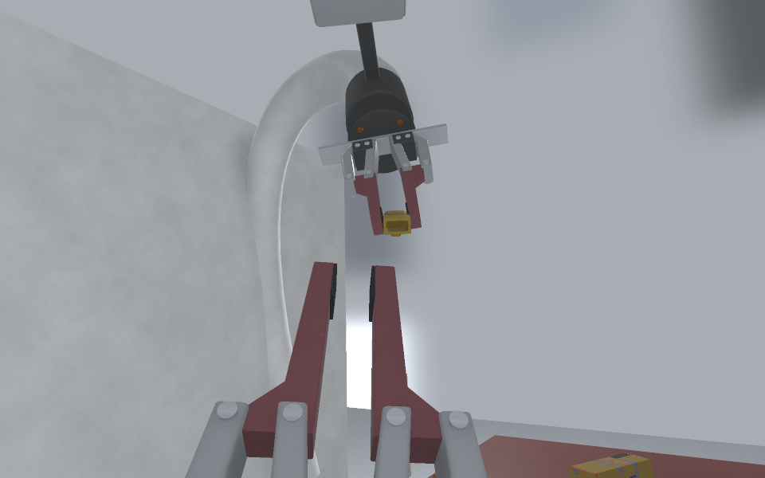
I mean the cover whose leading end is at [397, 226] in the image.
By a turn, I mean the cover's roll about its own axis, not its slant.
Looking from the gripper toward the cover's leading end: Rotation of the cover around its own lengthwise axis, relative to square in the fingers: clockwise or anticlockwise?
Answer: Anticlockwise

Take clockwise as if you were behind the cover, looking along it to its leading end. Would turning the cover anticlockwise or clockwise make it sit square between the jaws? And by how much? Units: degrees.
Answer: Clockwise, 8°

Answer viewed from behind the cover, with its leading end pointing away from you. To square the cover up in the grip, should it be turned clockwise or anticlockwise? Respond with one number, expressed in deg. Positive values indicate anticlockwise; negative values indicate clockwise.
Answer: -8
